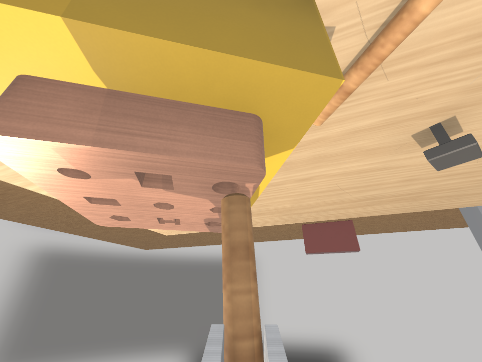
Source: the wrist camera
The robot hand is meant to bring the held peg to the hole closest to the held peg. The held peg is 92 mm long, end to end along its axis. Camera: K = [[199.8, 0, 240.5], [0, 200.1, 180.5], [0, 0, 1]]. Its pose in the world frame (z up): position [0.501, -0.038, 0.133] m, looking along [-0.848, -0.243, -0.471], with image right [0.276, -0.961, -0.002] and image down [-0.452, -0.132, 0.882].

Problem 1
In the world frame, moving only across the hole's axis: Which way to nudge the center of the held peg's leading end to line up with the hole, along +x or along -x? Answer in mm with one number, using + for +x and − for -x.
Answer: 0.6
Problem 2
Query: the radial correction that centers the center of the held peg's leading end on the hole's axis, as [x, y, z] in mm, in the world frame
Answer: [0.6, 4.3, 0.0]
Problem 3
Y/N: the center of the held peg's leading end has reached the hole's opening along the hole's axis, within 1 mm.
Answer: No
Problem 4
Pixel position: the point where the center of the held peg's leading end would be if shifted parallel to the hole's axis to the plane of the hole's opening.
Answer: (235, 190)
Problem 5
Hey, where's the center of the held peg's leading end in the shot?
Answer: (235, 197)
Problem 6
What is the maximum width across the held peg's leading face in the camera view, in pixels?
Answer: 22
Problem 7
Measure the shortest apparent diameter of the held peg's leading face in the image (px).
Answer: 8
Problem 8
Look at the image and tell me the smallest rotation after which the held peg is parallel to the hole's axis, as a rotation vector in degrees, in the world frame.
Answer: [-4, 2, 0]
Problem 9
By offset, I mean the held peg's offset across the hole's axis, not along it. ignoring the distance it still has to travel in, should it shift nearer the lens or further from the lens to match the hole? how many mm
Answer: nearer the lens, 1.5 mm
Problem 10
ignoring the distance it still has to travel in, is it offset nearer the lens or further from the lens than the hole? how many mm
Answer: further from the lens, 1.5 mm
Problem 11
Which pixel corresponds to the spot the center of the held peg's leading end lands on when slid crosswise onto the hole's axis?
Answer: (226, 195)
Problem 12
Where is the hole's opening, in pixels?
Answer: (226, 188)
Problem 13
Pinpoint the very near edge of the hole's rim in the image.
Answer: (226, 181)
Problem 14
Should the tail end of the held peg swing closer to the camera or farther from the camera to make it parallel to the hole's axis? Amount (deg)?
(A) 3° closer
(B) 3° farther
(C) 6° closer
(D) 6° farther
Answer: A
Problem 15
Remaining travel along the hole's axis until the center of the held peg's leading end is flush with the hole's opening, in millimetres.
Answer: 3.4 mm
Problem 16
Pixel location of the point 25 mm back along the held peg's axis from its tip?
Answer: (238, 256)
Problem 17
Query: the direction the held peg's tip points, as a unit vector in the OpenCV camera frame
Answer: [-0.06, -0.90, 0.43]
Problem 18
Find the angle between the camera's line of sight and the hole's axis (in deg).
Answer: 64
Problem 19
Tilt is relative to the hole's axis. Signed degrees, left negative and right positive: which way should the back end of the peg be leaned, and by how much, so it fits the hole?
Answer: -4°
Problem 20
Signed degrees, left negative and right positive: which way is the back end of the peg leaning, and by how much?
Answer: +4°
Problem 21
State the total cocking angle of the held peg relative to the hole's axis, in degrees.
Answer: 5
